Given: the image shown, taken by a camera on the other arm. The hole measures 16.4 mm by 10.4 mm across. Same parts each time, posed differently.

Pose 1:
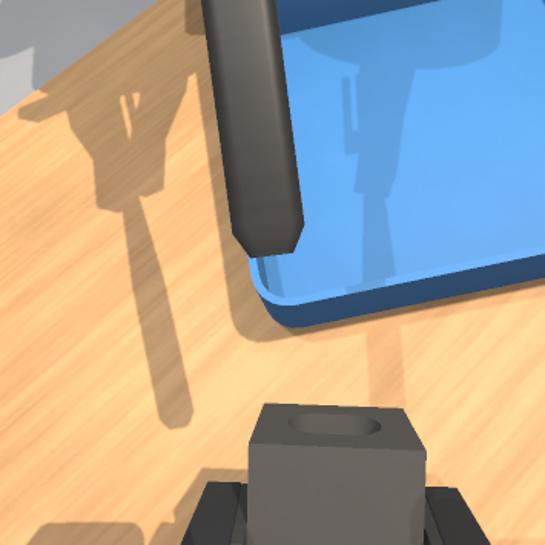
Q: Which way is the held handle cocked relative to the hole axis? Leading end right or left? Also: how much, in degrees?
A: Right, 9°

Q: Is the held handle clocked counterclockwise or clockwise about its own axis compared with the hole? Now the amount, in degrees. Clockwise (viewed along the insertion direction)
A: Counterclockwise, 4°

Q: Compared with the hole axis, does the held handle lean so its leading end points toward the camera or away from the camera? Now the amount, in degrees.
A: 0°
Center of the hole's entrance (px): (334, 423)

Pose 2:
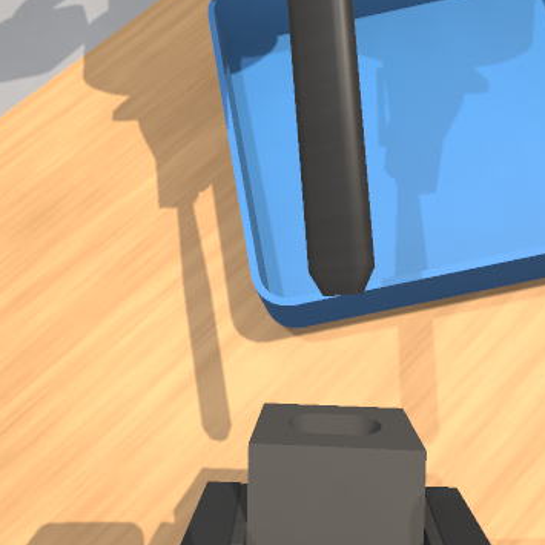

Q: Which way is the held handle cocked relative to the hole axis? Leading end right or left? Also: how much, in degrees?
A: Right, 6°

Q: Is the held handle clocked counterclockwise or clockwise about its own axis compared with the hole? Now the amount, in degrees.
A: Clockwise, 28°

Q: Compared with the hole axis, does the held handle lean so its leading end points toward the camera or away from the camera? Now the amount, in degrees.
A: Toward, 4°
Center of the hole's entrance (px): (334, 423)

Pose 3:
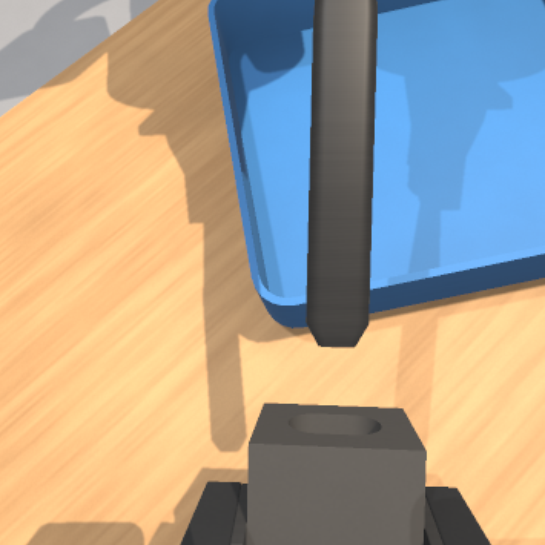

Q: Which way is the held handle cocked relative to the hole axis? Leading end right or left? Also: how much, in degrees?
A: 0°

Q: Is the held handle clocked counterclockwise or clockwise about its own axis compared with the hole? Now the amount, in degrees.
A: 0°

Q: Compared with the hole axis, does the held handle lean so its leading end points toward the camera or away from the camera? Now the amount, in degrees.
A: 0°
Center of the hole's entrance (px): (334, 423)

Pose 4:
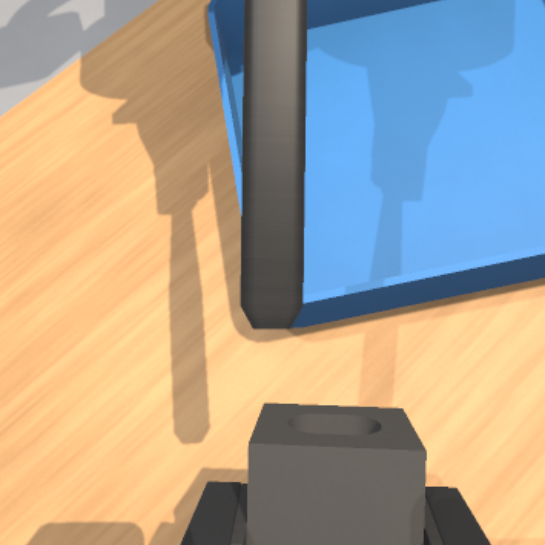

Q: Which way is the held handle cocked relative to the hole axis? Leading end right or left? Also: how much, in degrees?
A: Right, 1°

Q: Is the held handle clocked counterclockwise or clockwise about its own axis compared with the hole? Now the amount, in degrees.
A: Counterclockwise, 10°

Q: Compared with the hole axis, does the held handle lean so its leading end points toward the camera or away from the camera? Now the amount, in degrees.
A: Toward, 2°
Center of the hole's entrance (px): (334, 423)

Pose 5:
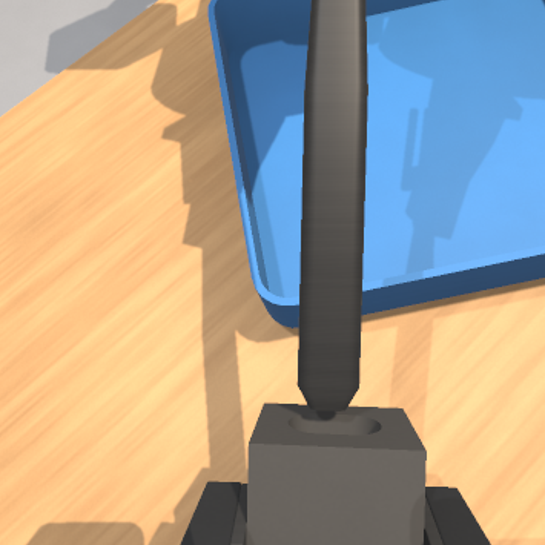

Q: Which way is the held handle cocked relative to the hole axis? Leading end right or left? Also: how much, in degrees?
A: 0°

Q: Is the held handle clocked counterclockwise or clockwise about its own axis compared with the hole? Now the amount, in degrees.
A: 0°

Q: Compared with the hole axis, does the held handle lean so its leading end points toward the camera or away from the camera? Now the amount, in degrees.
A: 0°
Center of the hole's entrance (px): (334, 423)

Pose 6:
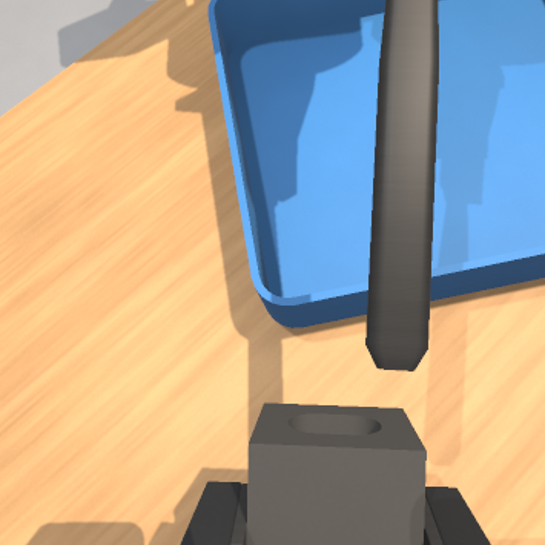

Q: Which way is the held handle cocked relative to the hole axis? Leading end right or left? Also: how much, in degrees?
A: Left, 1°

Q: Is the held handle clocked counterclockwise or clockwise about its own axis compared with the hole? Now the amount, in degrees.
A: 0°

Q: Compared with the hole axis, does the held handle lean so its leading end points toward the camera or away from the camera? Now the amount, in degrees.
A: Toward, 6°
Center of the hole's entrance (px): (334, 423)

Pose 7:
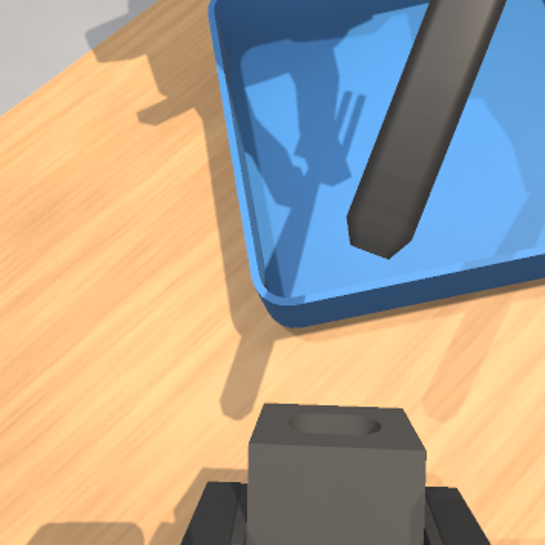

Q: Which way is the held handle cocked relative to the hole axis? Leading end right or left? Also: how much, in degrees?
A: Left, 20°

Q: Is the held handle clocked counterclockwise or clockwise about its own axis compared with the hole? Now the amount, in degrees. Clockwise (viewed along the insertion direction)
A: Clockwise, 7°
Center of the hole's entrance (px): (334, 423)

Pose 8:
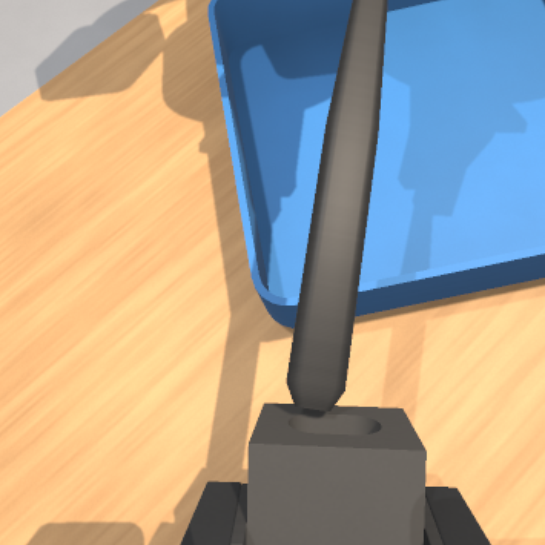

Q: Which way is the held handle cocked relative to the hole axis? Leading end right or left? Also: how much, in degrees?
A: Left, 7°

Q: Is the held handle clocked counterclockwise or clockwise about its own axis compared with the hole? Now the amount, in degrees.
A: Counterclockwise, 9°

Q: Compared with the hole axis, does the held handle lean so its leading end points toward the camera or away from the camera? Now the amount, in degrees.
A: Toward, 14°
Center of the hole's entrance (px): (334, 423)
